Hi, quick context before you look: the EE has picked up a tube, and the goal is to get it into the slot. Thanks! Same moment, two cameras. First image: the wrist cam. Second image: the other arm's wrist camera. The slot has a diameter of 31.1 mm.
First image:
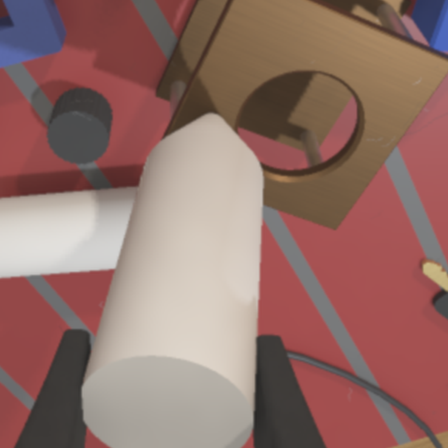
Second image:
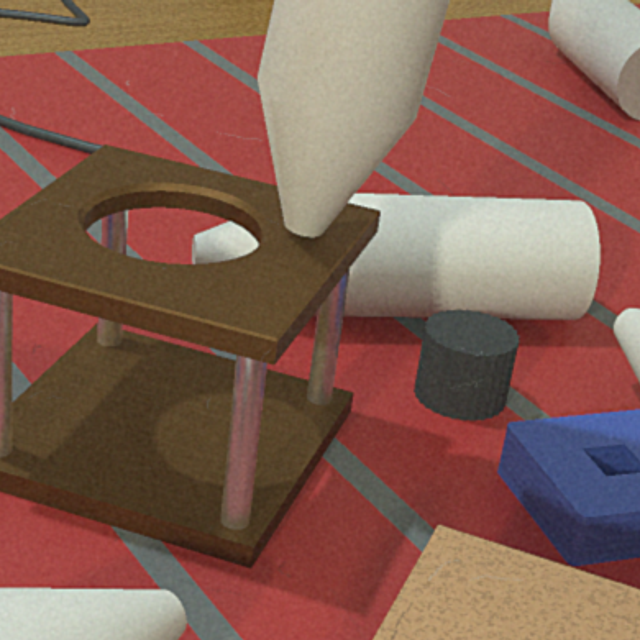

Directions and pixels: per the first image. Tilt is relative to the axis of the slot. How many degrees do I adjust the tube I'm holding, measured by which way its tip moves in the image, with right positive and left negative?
-7°
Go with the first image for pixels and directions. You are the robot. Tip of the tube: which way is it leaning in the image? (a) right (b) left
a
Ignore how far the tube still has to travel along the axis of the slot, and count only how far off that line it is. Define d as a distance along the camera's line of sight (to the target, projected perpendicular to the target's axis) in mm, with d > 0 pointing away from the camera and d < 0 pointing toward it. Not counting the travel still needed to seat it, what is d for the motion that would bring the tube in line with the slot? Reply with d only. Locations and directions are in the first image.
6.8
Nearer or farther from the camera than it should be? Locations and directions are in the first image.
nearer
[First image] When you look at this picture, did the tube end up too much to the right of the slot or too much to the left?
left
